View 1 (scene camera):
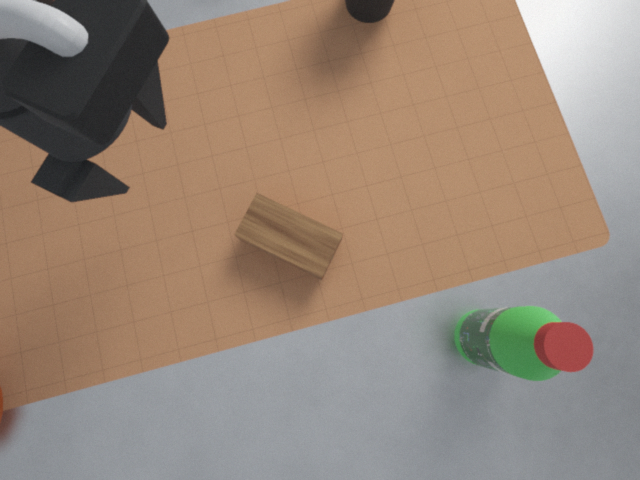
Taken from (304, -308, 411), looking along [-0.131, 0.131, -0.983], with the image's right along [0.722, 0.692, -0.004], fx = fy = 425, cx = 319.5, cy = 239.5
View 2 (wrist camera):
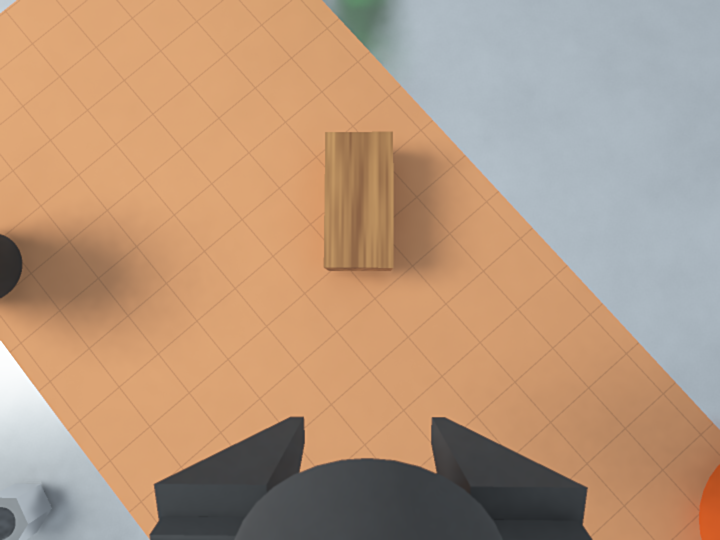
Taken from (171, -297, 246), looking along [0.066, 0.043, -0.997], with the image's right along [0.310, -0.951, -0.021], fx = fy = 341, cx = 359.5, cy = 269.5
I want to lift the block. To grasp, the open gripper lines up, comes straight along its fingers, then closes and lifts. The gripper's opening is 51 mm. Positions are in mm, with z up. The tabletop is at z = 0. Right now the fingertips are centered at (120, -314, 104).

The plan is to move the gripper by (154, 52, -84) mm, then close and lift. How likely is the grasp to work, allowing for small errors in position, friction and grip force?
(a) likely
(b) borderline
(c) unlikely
b

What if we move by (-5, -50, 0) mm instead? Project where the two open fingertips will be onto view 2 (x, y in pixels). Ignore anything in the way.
(418, 482) and (548, 483)

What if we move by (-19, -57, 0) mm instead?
(426, 523) and (557, 524)

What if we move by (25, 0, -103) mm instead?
(342, 338) and (414, 338)

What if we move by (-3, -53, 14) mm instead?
(436, 501) and (581, 502)

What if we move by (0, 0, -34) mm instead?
(316, 402) and (418, 403)

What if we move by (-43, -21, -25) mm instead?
(327, 513) and (437, 514)

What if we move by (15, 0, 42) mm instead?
(294, 434) and (473, 435)

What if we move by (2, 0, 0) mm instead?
(306, 423) and (432, 424)
